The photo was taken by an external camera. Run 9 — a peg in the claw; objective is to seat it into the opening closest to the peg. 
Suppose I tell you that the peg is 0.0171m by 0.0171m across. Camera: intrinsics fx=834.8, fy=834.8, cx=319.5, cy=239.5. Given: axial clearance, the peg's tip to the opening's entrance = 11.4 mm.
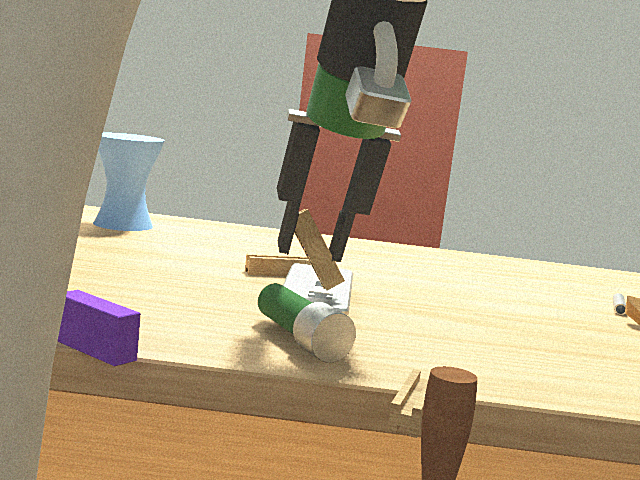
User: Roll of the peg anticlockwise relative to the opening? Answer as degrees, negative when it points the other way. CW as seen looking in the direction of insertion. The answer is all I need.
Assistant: 15
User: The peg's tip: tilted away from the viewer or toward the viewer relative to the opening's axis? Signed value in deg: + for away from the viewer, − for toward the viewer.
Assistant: -1
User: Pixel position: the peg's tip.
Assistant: (334, 284)
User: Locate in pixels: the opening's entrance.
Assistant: (320, 295)
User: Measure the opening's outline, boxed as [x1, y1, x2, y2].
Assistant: [308, 291, 332, 299]
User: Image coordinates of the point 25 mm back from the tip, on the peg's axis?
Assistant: (320, 258)
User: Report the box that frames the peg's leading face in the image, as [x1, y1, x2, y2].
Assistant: [324, 279, 344, 290]
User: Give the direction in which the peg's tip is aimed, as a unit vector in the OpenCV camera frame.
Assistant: [0.46, 0.88, 0.12]
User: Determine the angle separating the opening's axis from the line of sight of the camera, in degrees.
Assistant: 76 degrees
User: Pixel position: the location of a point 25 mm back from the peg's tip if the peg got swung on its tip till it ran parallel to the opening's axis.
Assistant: (337, 255)
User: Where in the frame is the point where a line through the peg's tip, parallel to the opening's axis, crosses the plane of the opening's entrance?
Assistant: (332, 298)
